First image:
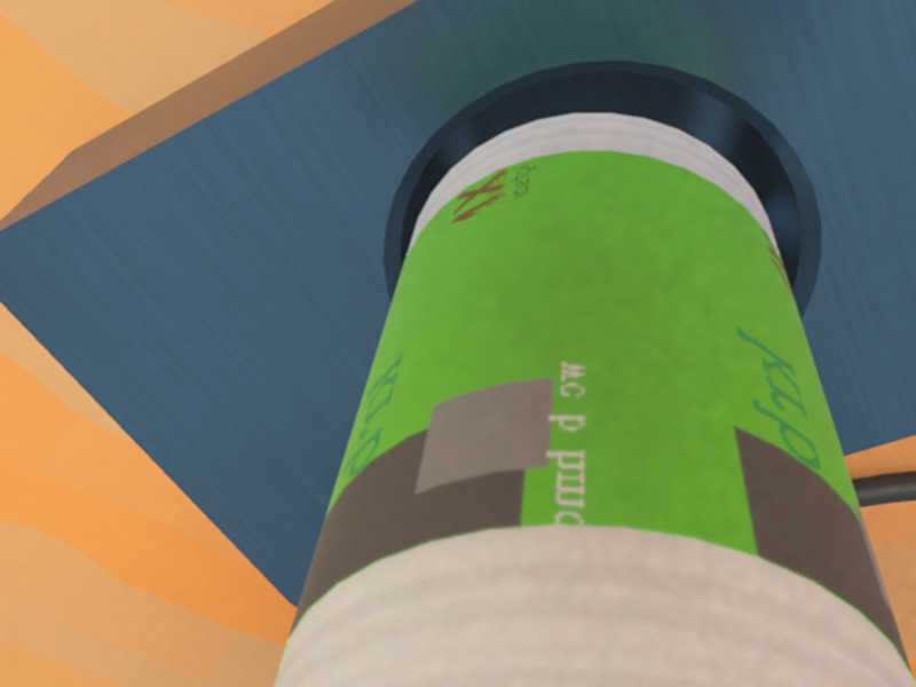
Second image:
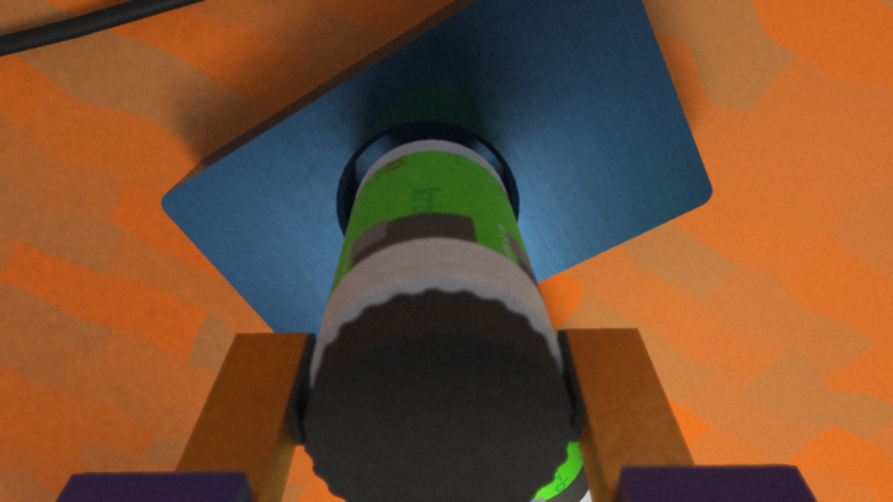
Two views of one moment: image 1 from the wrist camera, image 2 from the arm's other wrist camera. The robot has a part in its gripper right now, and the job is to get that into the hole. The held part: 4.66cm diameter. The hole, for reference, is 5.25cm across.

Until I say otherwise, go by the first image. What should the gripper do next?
It's lined up and straight, so guide it straight in.
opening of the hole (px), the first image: (596, 273)
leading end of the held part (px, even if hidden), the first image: (587, 276)
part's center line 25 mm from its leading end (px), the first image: (586, 401)
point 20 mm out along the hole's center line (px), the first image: (603, 366)
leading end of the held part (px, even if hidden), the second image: (431, 211)
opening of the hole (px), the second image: (428, 210)
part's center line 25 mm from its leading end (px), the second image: (433, 250)
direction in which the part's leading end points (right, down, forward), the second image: [-0.04, -0.47, 0.88]
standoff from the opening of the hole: 0.09 cm
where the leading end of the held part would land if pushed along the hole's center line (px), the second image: (431, 210)
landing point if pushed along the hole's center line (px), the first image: (587, 272)

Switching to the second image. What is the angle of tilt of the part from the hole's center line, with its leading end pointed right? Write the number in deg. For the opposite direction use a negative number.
-2

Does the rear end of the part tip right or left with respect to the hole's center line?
right
